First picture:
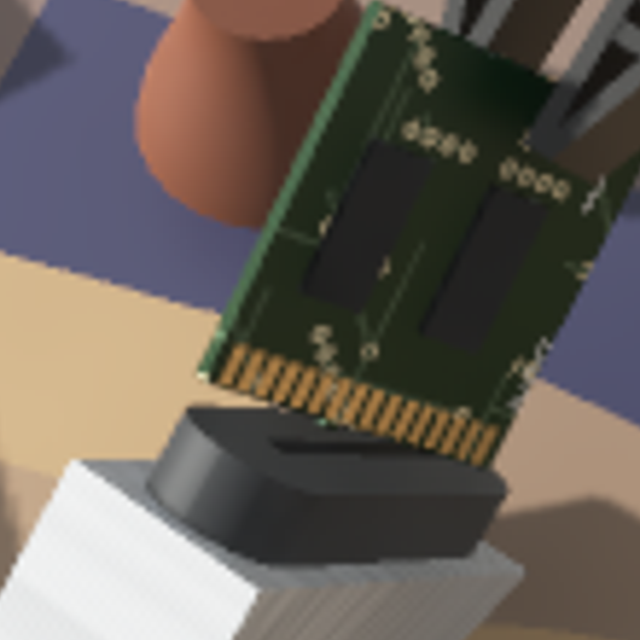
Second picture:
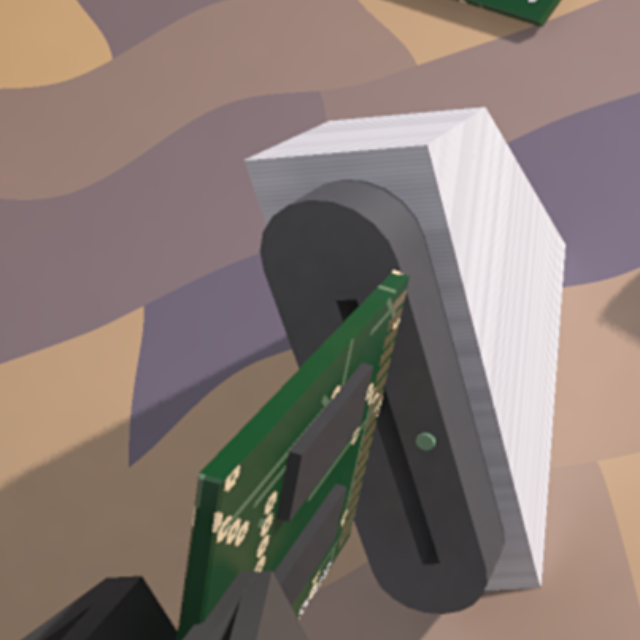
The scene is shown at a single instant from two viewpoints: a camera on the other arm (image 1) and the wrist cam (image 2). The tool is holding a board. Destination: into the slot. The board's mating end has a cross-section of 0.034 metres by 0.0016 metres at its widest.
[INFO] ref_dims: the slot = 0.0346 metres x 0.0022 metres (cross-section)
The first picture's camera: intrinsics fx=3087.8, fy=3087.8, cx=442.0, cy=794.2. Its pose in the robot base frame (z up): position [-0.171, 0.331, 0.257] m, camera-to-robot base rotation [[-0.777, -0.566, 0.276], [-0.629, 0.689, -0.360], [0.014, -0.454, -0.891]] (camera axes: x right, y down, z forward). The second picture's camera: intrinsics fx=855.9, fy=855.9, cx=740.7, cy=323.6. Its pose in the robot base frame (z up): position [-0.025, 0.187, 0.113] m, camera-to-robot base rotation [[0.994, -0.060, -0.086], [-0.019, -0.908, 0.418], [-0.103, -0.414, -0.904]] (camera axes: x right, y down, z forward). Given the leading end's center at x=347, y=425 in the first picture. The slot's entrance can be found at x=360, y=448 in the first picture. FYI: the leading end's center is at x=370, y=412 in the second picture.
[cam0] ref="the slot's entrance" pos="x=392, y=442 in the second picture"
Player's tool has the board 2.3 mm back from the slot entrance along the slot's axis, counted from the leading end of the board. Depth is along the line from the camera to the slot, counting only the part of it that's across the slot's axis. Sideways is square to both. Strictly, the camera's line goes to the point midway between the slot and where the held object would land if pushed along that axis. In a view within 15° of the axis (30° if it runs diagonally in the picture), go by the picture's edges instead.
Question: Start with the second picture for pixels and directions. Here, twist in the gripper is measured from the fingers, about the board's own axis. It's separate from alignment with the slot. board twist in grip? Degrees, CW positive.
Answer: +26°
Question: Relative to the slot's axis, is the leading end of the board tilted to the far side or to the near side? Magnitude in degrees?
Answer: 2° to the far side
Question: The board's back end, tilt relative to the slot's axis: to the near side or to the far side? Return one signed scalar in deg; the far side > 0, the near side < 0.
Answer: -2
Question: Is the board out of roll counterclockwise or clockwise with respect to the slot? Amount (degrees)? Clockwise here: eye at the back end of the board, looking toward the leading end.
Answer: 26° clockwise
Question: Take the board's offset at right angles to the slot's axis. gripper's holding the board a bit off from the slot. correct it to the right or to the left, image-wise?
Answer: to the right
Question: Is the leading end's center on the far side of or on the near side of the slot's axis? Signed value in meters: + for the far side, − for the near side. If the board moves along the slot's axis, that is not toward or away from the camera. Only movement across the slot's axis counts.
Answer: -0.004
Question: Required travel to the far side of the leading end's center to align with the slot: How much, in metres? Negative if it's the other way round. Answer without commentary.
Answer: 0.004
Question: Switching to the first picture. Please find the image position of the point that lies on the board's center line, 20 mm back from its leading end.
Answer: x=449, y=217
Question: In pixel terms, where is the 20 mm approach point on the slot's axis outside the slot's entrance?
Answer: x=471, y=252
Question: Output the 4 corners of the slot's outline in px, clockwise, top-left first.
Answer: x=264, y=439, x=427, y=444, x=445, y=456, x=285, y=453
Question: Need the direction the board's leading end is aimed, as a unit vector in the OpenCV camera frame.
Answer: [-0.44, 0.85, 0.28]
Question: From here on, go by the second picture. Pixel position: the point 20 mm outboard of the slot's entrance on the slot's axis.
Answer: x=299, y=567
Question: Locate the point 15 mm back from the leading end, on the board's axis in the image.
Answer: x=306, y=499
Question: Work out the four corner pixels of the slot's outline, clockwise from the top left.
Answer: x=335, y=300, x=356, y=298, x=440, y=563, x=422, y=564
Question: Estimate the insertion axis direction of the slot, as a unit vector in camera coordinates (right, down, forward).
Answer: [0.05, -0.43, 0.90]
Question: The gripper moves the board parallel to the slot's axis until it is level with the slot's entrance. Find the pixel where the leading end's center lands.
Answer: x=379, y=401
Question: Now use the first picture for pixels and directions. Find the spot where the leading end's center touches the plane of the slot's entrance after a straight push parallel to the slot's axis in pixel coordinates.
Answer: x=334, y=447
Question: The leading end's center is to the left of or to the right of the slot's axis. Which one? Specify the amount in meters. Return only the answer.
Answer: 0.002 m left
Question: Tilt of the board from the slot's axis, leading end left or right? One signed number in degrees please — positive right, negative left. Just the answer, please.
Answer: 3
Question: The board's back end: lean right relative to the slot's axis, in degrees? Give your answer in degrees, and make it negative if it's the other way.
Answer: -3
